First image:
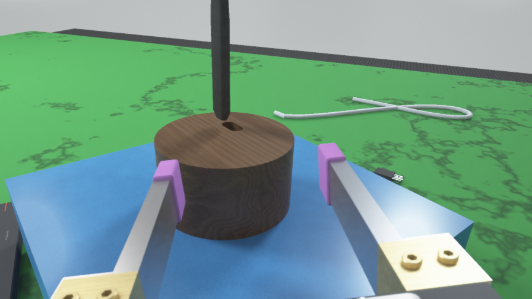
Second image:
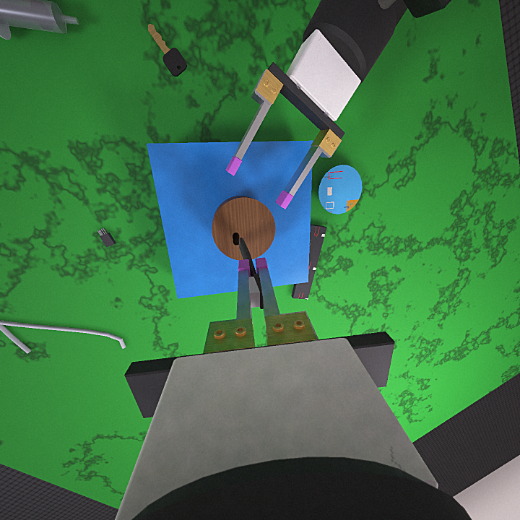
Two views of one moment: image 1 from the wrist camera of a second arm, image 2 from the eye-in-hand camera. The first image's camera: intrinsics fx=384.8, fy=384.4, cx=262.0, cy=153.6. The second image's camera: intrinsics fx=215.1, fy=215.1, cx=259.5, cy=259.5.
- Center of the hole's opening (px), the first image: [232, 126]
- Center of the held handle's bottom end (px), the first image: [221, 118]
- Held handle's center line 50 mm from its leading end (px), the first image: [219, 18]
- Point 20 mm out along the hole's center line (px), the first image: [231, 89]
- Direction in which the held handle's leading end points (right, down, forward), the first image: [-0.03, 0.90, 0.44]
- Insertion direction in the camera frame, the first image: [-0.03, 0.90, 0.44]
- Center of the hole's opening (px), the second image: [236, 238]
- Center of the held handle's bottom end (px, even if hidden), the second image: [240, 242]
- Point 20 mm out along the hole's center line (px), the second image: [237, 243]
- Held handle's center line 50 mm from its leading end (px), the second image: [246, 256]
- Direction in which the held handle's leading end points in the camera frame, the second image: [-0.18, -0.33, 0.93]
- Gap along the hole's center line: 4 mm
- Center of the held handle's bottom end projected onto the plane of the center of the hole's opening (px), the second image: [240, 241]
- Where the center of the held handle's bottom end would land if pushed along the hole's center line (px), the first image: [221, 126]
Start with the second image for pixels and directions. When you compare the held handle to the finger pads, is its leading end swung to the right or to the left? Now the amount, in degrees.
Left, 6°
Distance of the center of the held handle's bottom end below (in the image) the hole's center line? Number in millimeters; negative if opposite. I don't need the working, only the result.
3
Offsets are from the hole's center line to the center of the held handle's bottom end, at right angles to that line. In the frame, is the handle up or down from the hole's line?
It's down from the line in the frame.
